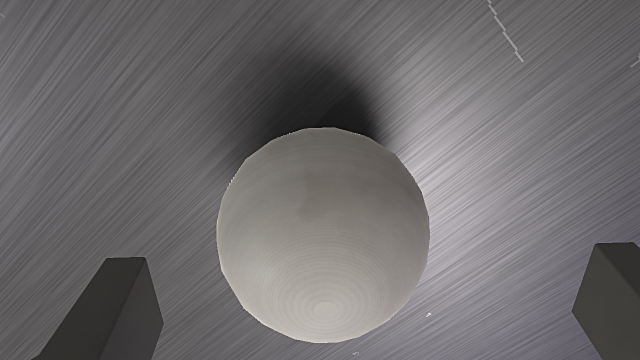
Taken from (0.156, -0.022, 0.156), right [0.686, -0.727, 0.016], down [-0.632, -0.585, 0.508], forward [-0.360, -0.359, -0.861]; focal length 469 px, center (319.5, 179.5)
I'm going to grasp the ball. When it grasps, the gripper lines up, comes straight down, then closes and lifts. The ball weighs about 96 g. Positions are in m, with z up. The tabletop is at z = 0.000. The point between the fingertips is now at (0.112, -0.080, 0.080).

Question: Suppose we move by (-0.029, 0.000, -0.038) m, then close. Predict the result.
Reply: It's held firmly, and lifts cleanly.
